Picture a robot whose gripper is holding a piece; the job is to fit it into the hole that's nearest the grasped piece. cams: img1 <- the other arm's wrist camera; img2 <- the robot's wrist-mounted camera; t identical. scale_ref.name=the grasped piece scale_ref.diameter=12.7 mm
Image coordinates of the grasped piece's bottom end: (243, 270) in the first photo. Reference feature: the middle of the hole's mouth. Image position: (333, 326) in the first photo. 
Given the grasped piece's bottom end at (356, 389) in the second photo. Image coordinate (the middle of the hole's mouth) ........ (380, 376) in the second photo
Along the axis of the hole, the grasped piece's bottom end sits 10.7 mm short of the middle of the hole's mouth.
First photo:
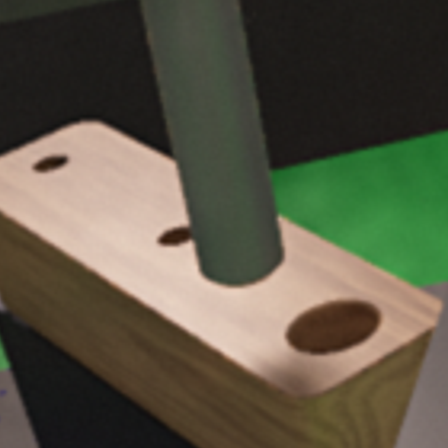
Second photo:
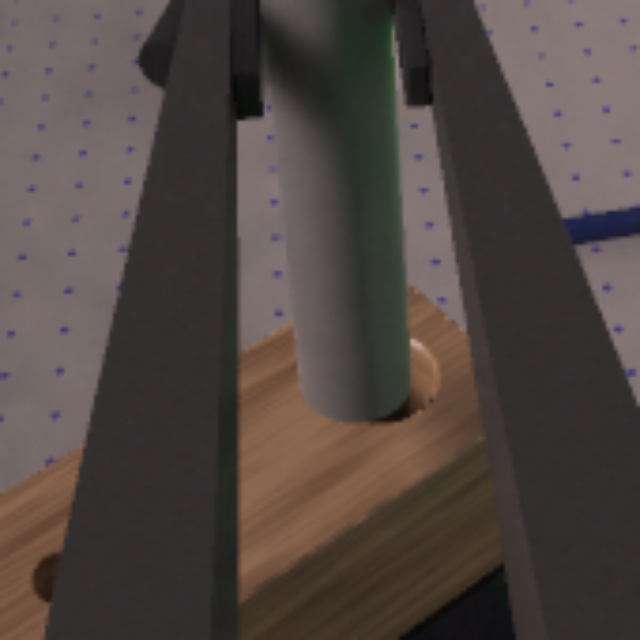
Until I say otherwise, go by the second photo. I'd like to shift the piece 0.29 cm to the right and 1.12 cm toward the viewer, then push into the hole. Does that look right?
No. That move goes the wrong way. Tilt the piece's top 3° toward the viewer, pivoting on its leading end. Move the piece 0.29 cm to the right and 1.12 cm away from the viewer. Then push it straight in.
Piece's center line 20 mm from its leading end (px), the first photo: (219, 150)
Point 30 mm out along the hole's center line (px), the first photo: (291, 151)
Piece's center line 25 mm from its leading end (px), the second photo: (342, 219)
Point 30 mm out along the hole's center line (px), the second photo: (366, 194)
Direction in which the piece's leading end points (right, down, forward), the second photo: [0.10, 0.86, 0.51]
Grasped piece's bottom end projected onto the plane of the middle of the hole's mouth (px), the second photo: (361, 451)
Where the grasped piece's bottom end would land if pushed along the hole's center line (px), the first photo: (259, 329)
